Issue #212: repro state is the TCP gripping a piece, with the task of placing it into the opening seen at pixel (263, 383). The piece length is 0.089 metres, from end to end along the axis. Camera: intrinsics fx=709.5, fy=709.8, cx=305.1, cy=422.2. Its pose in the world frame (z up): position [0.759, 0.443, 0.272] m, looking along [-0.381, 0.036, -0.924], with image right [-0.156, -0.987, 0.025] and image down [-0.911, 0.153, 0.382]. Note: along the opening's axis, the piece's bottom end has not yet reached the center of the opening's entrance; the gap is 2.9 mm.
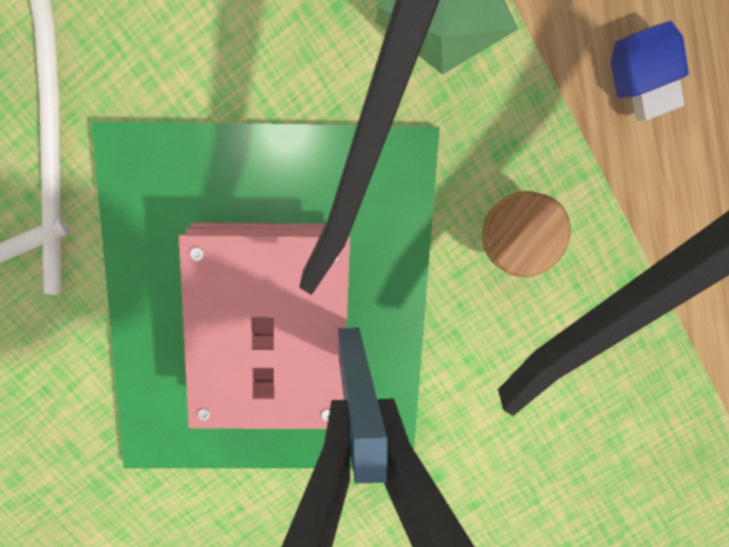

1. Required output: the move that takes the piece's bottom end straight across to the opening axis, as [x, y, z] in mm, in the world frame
[-10.1, 30.8, 0.0]
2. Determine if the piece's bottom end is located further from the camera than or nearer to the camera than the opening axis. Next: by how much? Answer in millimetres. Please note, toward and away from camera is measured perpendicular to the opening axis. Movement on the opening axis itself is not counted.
Nearer, 12.5 mm
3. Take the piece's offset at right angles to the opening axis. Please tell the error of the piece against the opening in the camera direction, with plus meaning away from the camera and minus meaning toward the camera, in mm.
-12.5 mm
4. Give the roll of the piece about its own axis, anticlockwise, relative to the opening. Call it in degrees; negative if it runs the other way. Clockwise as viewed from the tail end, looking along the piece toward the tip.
3
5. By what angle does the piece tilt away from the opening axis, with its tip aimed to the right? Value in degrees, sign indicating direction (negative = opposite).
2
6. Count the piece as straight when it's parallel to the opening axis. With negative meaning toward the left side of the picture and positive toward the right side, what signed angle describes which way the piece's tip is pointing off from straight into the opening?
+2°
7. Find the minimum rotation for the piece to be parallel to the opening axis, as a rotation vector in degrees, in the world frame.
[2, 0, 0]
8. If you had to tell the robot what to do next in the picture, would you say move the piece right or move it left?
I'd say move it left.
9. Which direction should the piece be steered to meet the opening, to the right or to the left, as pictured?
It should be steered to the left.
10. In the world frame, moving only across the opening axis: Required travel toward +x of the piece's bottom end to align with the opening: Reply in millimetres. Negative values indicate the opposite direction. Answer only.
-10.1
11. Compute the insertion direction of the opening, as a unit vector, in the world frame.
[0.00, 0.00, -1.00]
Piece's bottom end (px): [348, 343]
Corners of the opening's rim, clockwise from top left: [251, 367], [274, 367], [274, 399], [252, 398]
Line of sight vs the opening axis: 19°
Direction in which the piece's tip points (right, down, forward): [0.00, -0.39, 0.92]
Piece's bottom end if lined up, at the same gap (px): [262, 386]
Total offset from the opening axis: 32.4 mm
